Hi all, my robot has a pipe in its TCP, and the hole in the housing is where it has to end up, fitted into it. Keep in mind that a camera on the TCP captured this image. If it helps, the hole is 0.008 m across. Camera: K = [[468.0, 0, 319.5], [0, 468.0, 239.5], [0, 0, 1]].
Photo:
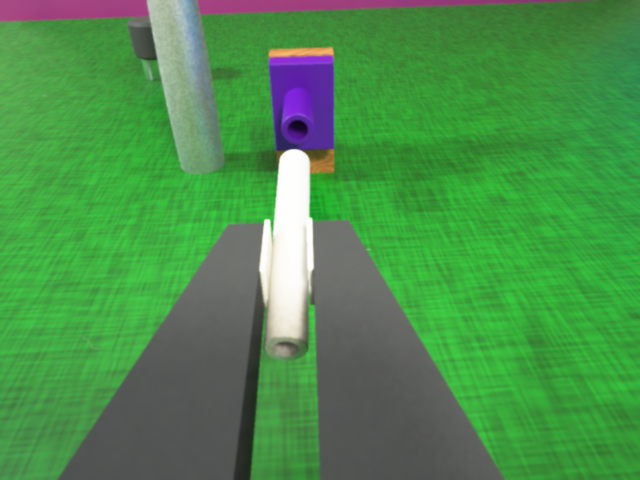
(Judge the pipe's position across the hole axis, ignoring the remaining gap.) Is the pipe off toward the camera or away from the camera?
toward the camera
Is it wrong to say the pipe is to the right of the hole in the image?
Yes
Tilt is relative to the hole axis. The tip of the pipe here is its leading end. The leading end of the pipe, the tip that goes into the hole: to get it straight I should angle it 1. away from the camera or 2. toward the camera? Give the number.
1
